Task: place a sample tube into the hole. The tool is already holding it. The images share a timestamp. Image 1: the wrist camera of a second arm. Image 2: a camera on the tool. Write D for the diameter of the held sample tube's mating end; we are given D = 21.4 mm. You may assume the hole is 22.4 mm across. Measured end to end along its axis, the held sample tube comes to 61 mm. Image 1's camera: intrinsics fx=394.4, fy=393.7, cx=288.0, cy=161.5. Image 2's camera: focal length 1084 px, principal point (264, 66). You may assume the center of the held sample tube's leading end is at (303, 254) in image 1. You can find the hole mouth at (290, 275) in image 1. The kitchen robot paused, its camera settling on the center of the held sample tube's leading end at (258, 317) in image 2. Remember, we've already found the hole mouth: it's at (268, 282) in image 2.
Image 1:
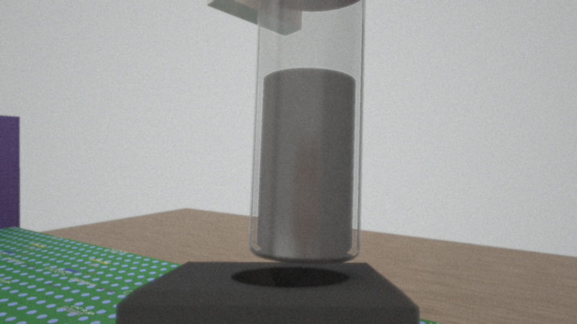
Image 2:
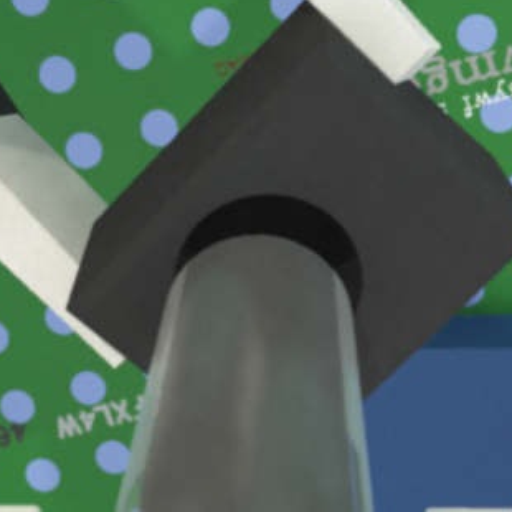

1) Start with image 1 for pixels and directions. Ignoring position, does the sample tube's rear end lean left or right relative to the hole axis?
Right
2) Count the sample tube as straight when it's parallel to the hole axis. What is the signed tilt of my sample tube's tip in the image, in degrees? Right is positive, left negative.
-2°
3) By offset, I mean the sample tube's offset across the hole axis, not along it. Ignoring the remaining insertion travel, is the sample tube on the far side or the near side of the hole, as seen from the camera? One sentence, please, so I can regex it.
It is on the far side.
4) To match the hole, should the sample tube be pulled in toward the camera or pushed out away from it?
Pulled in
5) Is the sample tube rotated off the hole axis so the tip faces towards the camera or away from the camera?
Away
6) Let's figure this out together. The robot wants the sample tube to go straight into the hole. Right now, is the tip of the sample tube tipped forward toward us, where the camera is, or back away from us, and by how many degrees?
Back away from us, 2 degrees.
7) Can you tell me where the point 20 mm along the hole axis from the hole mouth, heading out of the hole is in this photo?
(290, 171)
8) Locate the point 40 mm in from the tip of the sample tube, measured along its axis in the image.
(310, 52)
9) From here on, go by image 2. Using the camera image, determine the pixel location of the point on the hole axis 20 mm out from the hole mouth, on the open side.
(273, 372)
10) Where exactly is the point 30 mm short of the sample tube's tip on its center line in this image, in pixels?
(247, 479)
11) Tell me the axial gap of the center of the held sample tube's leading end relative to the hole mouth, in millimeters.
3.9 mm
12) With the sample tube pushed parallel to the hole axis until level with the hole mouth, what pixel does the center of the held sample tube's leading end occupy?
(257, 301)
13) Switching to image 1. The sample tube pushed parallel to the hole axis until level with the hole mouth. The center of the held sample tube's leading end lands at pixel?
(303, 275)
